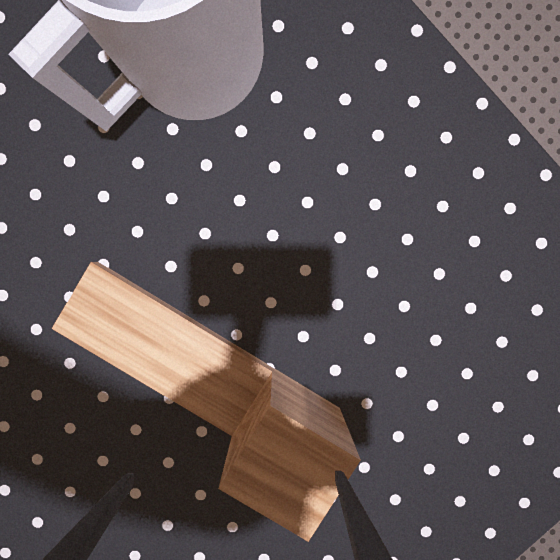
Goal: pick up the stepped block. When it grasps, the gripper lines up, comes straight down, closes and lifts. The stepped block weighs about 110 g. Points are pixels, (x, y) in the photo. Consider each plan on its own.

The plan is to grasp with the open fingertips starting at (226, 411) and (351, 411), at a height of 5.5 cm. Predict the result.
It slips out as the fingers close.

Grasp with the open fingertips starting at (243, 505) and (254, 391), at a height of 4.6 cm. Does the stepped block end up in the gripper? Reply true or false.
false

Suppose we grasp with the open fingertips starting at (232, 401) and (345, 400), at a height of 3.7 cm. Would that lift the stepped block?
No.

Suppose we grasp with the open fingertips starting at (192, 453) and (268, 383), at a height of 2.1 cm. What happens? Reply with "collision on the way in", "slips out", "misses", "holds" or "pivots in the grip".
collision on the way in

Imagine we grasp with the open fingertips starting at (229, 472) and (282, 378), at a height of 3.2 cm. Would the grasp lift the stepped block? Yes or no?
Yes
